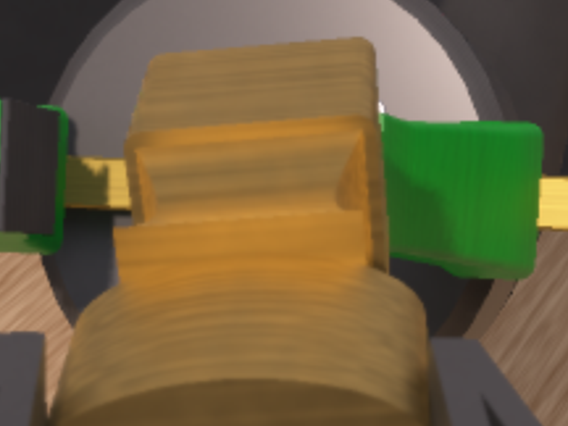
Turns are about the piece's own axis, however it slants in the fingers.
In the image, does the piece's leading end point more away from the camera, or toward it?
Away

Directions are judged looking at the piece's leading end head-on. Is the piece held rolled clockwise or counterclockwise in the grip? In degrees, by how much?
7° clockwise
